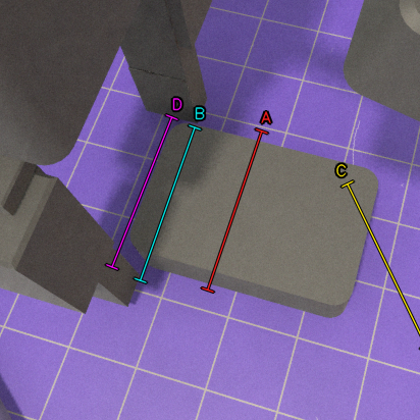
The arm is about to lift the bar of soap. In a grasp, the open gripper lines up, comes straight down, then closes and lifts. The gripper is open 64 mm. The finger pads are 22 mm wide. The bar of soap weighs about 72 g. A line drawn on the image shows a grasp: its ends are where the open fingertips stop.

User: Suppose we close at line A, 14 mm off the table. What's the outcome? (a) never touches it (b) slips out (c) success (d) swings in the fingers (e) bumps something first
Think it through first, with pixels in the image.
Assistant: Open fingertips: (207, 289) and (261, 131)
Way in: clear.
The fingers overlap it by 9 mm from their tips.
Width at the pads: 50 mm
Once gripped, the pads press on it head-on.
Weight: about 72 g
Center of mass: (257, 219), 8 mm horizontally from the middle of where it's gripped
The pads can hold that.
Answer: c
